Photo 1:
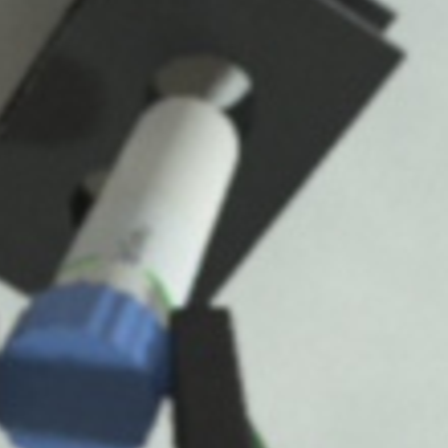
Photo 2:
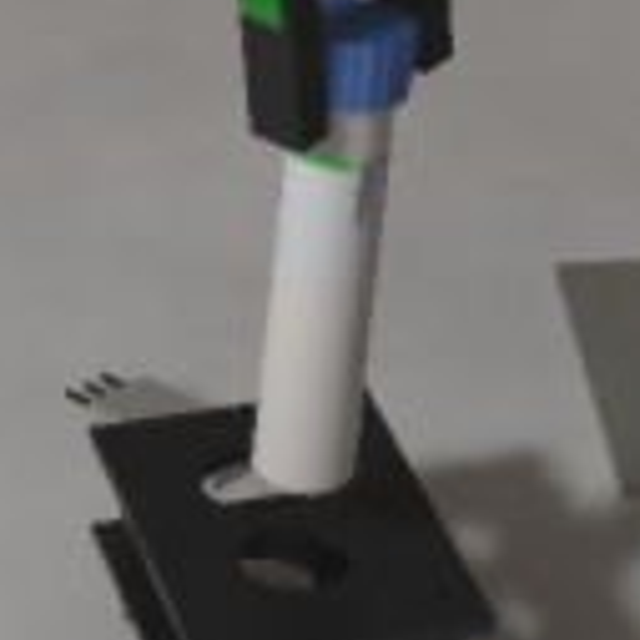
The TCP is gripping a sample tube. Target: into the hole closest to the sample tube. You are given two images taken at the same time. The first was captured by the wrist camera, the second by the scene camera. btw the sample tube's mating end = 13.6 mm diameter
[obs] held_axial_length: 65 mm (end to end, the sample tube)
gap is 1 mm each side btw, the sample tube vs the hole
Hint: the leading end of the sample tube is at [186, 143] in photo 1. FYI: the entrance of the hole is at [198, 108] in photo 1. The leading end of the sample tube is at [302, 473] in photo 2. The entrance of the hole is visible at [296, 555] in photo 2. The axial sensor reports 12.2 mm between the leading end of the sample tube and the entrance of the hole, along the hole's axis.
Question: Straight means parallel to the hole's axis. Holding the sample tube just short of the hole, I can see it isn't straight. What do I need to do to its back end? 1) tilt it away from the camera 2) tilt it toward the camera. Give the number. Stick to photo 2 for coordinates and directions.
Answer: 2
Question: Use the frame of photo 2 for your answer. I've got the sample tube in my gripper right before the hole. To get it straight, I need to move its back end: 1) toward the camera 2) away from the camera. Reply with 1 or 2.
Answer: 1
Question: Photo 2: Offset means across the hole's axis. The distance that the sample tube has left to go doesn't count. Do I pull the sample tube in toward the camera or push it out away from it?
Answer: Pull it in toward the camera, 1.0 mm.
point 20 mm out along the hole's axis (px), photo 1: [194, 168]
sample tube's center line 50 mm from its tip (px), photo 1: [104, 326]
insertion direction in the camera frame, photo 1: [0.09, -0.52, 0.85]
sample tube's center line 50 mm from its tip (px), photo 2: [340, 127]
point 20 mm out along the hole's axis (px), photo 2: [295, 427]
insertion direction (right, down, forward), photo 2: [-0.01, 0.89, 0.46]
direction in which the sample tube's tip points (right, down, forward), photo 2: [-0.10, 0.92, 0.37]
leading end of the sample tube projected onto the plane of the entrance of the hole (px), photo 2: [302, 551]
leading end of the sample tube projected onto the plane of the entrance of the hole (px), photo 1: [189, 108]
